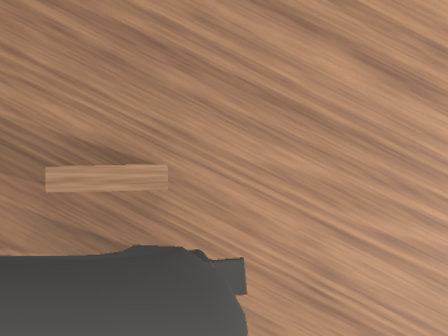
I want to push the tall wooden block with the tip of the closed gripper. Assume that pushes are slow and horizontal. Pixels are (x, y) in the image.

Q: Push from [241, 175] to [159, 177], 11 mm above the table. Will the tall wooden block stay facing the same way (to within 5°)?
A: Yes
